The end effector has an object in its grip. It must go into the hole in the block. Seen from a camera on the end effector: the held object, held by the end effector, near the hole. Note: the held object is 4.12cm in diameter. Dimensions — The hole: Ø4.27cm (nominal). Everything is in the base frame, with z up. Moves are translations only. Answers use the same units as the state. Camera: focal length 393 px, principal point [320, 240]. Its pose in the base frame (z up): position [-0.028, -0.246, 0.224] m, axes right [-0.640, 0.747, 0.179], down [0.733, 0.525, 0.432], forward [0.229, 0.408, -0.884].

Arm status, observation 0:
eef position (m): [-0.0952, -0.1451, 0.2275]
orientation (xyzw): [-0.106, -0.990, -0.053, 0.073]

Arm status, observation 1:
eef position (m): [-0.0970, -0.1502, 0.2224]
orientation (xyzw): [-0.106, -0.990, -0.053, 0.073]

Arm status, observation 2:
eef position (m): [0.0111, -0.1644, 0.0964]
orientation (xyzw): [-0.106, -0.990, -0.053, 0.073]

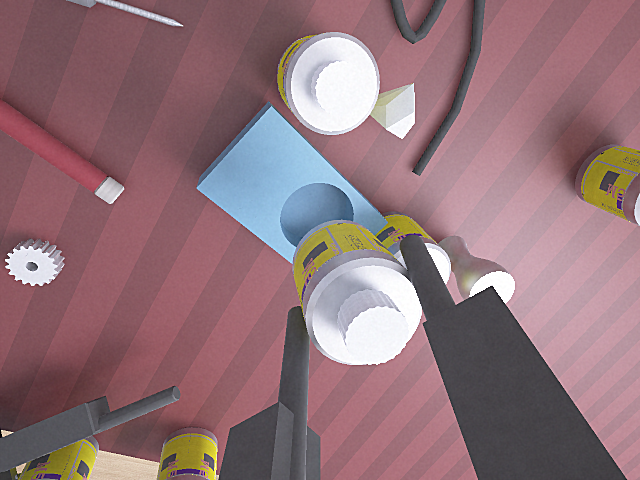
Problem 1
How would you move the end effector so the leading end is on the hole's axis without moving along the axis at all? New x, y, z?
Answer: [0.0110, -0.1644, 0.0964]
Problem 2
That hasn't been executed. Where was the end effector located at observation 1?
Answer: [-0.0970, -0.1502, 0.2224]
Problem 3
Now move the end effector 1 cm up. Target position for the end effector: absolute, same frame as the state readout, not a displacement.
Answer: [0.0111, -0.1644, 0.1064]
